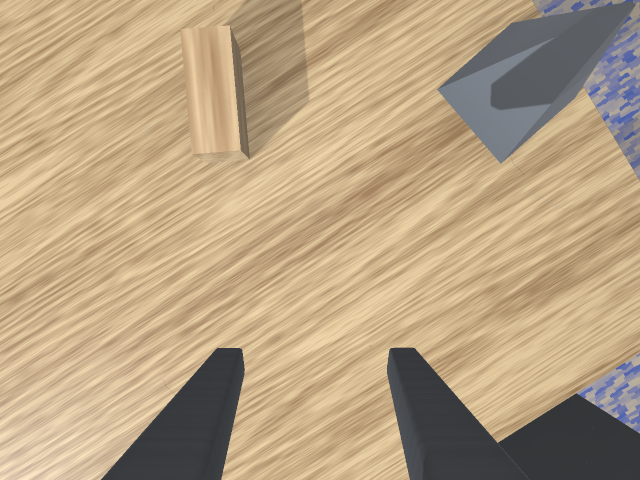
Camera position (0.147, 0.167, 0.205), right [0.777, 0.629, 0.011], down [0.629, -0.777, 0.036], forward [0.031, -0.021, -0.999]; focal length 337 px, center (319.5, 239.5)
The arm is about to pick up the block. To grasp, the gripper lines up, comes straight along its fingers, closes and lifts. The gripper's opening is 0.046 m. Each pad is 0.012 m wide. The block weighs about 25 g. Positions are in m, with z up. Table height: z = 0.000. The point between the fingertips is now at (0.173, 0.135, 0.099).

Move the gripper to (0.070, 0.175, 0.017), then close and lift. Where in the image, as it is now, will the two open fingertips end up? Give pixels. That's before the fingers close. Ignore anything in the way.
(174, 128) and (258, 129)

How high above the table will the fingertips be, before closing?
0.017 m

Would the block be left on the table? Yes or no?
No

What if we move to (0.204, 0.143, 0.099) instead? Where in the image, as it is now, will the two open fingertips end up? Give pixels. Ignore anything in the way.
(336, 398) and (478, 398)

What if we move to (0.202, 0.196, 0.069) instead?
(409, 258) and (522, 258)

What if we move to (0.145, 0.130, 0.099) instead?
(164, 316) and (309, 316)

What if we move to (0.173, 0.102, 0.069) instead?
(209, 392) and (321, 392)

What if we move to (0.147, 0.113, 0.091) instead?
(148, 350) and (283, 350)

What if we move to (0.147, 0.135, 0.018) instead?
(238, 273) and (320, 273)
